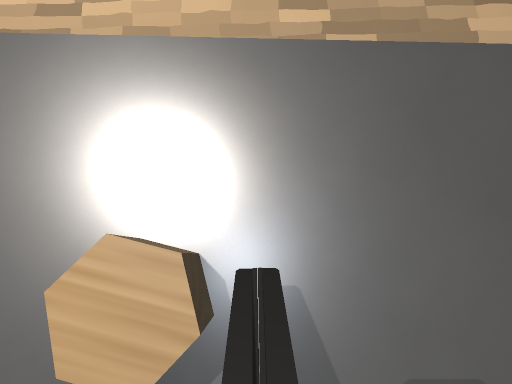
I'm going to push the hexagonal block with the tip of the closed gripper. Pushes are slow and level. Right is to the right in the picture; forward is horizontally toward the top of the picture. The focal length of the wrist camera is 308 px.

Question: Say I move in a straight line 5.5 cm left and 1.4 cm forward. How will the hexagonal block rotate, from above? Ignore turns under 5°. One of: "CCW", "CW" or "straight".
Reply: CCW
